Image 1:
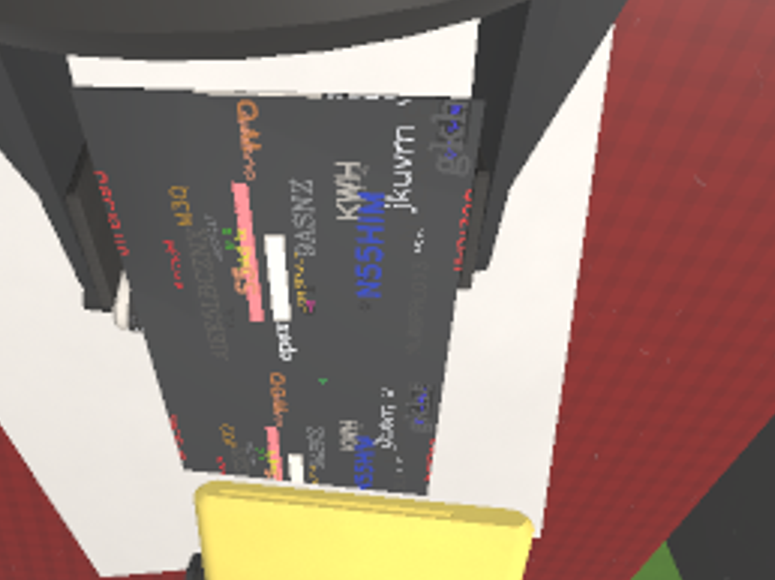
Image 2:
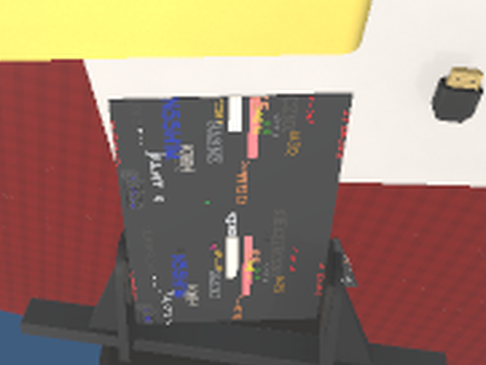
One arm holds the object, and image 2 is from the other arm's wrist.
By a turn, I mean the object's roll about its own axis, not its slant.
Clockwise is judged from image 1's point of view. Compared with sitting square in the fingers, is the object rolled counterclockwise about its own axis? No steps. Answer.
no

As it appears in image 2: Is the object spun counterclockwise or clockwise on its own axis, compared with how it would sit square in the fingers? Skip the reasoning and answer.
counterclockwise

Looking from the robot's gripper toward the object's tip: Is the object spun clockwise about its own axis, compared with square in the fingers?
yes

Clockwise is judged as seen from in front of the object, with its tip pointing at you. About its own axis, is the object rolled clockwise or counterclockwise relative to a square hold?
counterclockwise
